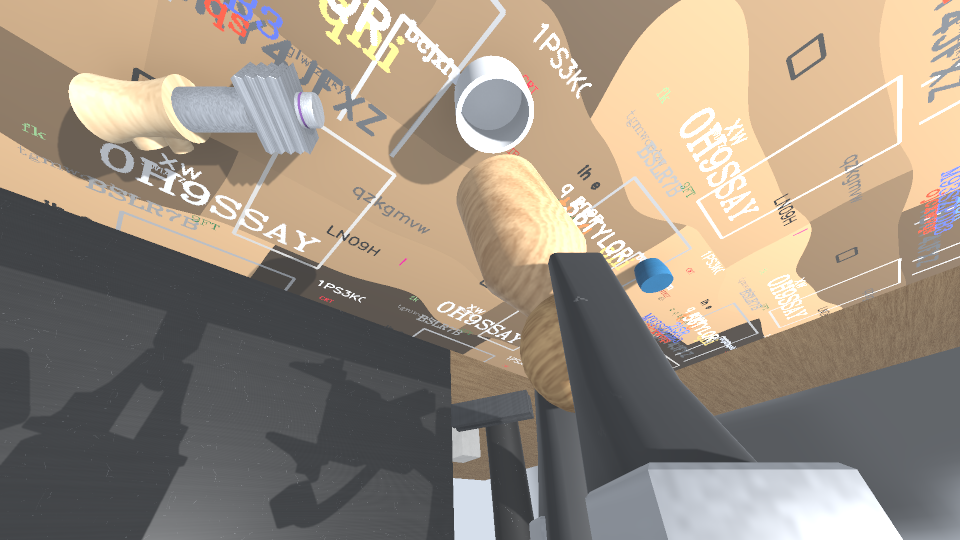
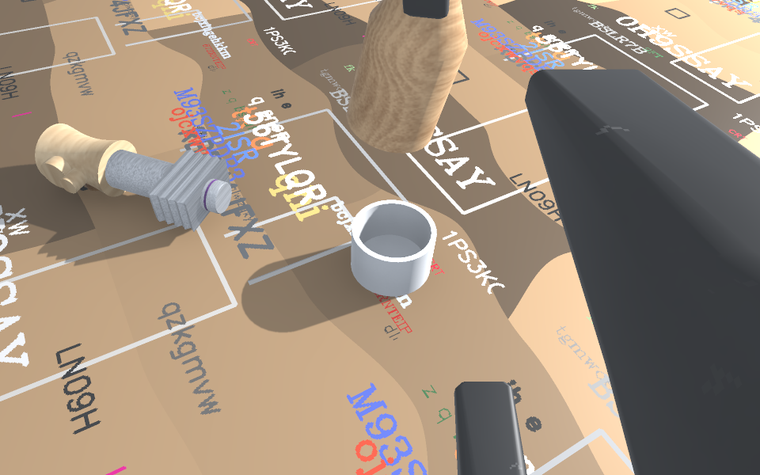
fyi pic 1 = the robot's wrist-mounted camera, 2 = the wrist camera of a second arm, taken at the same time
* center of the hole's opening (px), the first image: [495, 116]
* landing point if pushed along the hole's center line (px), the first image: [484, 124]
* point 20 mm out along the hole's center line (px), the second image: [398, 189]

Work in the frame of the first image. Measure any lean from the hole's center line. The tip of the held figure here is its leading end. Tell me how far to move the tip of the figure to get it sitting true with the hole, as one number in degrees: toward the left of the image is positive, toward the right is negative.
-10.3°

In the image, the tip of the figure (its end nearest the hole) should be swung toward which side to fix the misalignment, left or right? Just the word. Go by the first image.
right
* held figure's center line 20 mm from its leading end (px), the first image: [520, 235]
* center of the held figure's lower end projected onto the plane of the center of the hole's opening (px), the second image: [380, 232]

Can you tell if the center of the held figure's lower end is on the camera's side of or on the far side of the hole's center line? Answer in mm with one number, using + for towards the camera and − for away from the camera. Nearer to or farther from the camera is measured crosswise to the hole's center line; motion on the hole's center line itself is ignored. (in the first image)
-2.0
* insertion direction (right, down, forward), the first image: [-0.08, -0.74, 0.66]
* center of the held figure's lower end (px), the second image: [389, 124]
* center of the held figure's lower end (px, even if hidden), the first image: [498, 194]
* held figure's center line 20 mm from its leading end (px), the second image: [407, 67]

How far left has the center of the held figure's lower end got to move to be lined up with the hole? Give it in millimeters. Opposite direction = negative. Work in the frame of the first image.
-5.1
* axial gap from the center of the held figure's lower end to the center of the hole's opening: 48.3 mm
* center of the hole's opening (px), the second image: [394, 229]
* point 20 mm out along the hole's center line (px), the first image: [501, 140]

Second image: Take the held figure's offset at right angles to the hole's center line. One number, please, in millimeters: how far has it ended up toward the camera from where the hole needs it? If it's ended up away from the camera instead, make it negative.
+2.2 mm

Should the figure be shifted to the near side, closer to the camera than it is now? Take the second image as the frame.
No
